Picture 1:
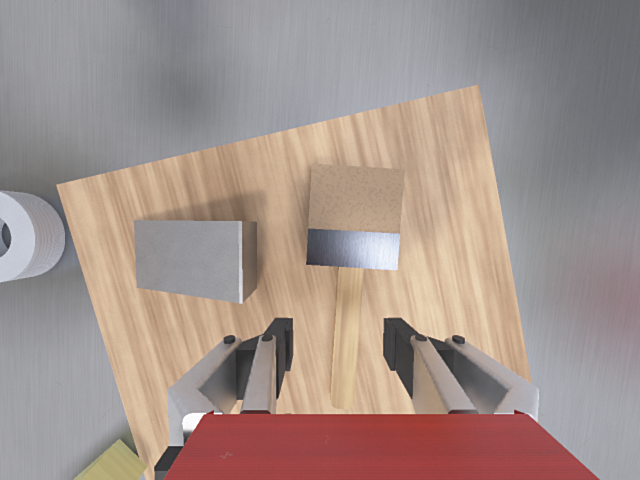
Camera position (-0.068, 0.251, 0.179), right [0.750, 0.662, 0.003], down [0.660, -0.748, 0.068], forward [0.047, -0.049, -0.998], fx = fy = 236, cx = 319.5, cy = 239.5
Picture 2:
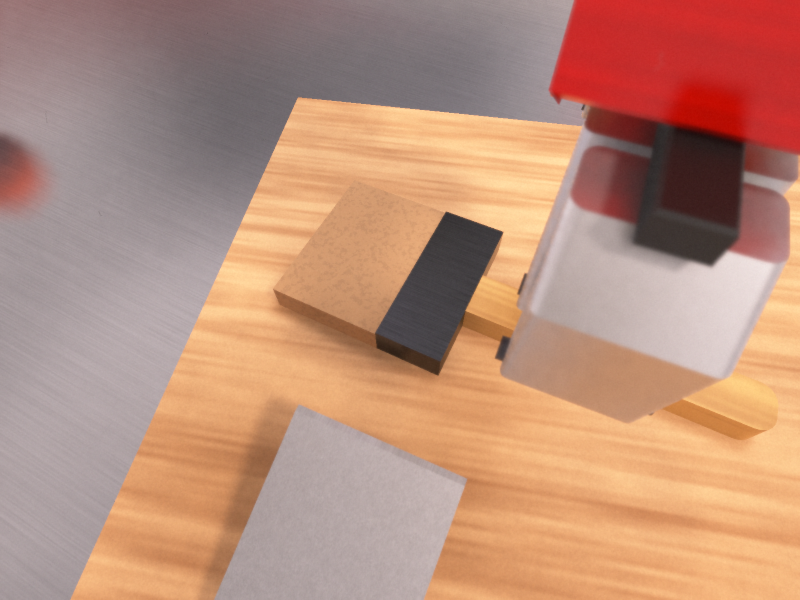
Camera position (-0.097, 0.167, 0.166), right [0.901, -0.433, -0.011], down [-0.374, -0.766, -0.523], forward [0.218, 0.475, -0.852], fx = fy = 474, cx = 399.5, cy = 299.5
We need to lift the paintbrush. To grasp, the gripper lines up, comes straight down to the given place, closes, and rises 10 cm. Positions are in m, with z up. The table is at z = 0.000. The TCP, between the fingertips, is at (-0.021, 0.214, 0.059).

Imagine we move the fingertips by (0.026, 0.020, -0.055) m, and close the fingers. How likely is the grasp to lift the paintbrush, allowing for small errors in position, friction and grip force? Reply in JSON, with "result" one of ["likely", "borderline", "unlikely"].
{"result": "unlikely"}
